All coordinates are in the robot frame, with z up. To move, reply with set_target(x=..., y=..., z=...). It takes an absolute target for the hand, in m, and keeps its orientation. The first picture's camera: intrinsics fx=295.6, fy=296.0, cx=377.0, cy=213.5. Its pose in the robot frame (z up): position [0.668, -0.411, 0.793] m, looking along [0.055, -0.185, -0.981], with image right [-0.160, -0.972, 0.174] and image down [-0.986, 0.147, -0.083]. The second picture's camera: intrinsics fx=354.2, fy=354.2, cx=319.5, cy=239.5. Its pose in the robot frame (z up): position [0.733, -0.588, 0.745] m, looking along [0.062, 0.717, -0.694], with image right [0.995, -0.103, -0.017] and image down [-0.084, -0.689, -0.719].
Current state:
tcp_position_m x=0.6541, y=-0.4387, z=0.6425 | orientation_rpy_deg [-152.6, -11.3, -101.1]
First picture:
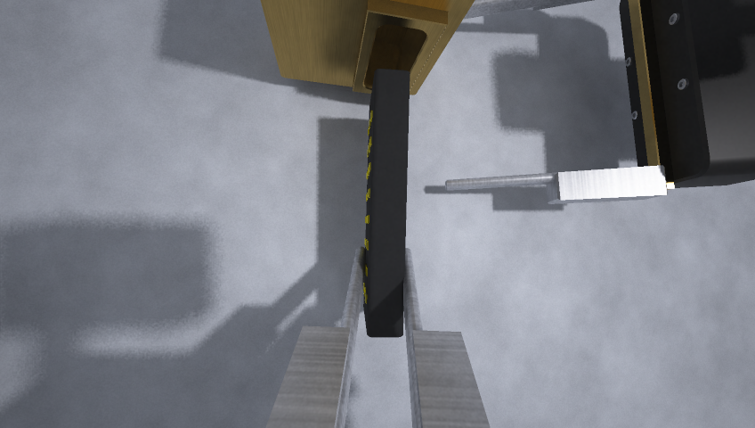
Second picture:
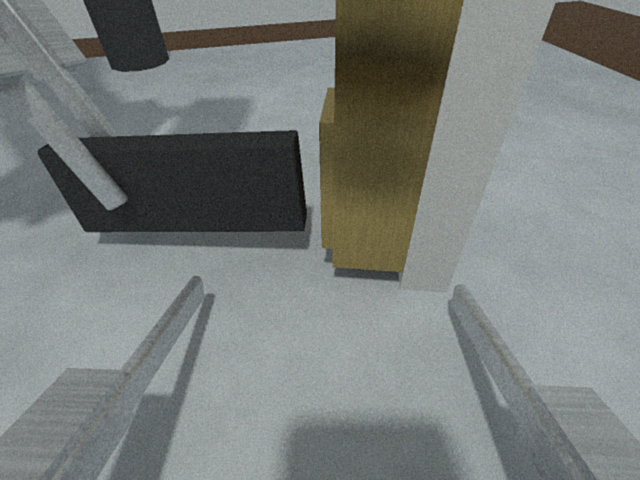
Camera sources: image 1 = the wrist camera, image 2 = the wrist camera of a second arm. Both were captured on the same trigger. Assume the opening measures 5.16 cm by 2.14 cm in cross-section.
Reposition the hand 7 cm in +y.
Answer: set_target(x=0.6541, y=-0.3687, z=0.6425)
